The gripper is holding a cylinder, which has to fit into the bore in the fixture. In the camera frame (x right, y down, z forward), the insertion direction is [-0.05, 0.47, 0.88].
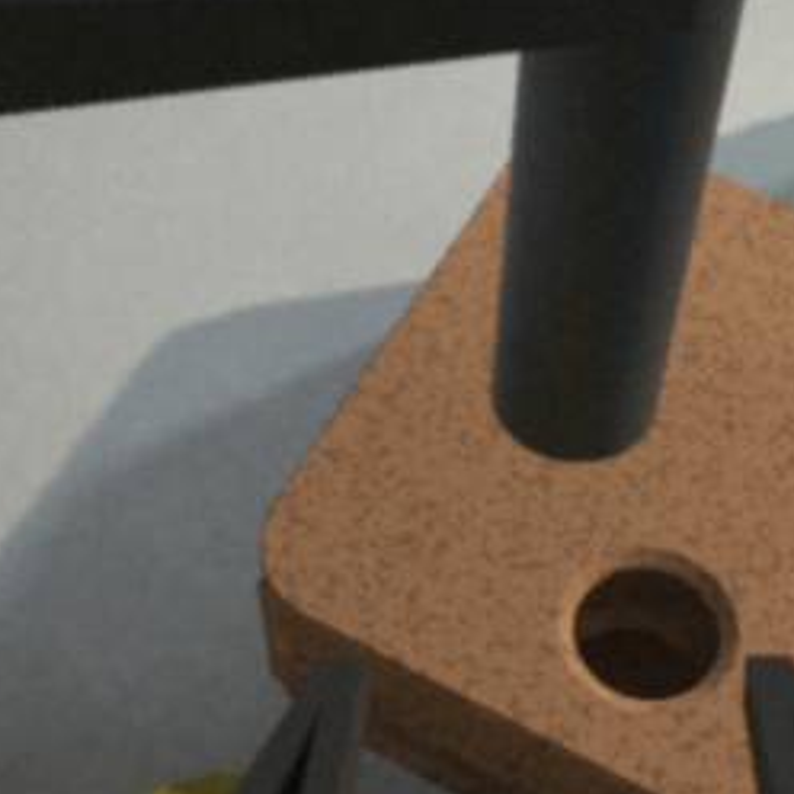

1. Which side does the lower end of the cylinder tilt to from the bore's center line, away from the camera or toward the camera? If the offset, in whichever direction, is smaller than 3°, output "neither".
Toward
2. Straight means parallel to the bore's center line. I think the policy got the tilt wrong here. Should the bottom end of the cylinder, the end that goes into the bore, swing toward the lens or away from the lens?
away
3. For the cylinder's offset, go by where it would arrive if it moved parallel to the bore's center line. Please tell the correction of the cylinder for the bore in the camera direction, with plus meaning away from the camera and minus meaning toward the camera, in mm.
-1 mm
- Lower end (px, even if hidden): (572, 407)
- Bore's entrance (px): (648, 627)
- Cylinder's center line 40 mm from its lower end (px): (616, 108)
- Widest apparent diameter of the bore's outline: 151 px
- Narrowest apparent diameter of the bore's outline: 134 px
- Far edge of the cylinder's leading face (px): (584, 360)
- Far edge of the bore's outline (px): (662, 563)
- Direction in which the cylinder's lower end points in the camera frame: [-0.05, 0.56, 0.83]
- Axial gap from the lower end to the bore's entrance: 44 mm
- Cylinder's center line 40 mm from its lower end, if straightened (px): (616, 146)
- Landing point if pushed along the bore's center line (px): (540, 595)
